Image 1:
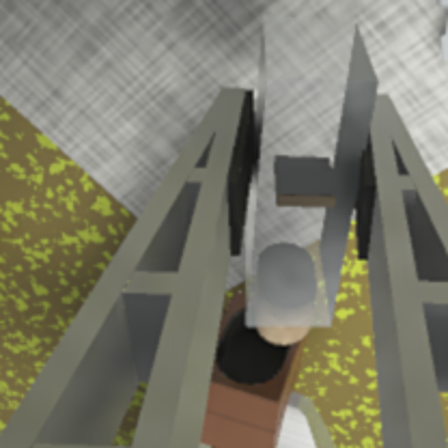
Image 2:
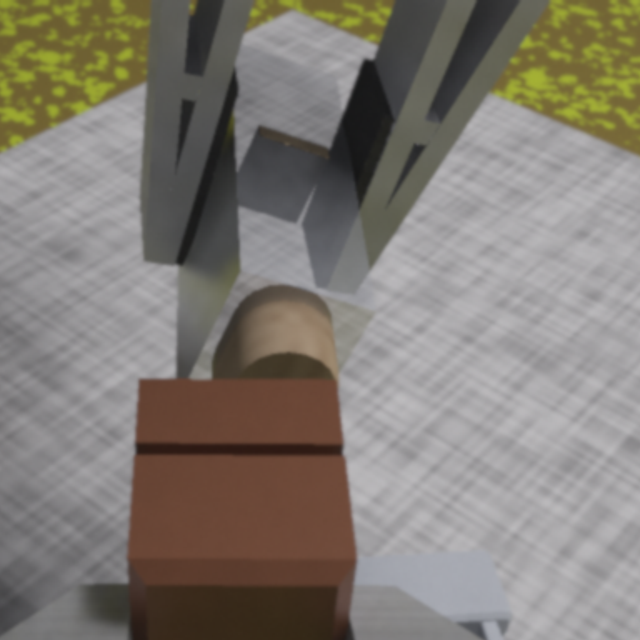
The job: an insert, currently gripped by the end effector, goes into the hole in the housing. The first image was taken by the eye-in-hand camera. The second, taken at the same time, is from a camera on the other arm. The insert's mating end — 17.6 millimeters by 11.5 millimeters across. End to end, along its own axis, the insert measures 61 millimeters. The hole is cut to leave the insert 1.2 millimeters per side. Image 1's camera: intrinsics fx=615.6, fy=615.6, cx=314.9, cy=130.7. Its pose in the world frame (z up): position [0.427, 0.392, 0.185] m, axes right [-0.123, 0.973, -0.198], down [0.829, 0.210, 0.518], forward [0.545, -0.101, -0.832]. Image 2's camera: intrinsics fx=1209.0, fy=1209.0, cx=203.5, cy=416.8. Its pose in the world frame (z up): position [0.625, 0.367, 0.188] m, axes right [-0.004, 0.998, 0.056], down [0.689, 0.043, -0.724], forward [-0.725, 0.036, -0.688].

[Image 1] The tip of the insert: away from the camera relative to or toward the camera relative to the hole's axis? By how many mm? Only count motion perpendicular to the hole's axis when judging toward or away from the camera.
0.5 mm away
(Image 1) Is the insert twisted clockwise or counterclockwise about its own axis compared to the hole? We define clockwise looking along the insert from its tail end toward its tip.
counterclockwise
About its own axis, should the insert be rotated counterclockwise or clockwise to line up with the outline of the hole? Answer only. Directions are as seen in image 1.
clockwise
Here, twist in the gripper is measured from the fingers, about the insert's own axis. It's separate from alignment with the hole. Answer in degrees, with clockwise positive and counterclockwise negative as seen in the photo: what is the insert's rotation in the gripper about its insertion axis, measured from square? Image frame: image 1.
-6°
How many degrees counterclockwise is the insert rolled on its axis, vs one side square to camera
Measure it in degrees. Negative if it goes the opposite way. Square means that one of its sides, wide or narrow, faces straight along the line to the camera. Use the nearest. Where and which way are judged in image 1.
+9
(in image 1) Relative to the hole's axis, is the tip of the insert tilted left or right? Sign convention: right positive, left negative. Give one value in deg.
0
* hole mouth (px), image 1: (255, 342)
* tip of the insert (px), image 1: (282, 310)
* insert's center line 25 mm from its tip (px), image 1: (293, 221)
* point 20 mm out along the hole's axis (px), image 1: (262, 277)
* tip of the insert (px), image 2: (275, 409)
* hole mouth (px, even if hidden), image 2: (234, 467)
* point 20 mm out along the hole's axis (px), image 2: (232, 342)
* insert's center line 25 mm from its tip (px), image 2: (266, 271)
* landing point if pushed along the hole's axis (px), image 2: (279, 478)
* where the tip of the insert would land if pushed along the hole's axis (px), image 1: (277, 342)
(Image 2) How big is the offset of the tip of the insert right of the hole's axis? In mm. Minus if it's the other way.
+4.5
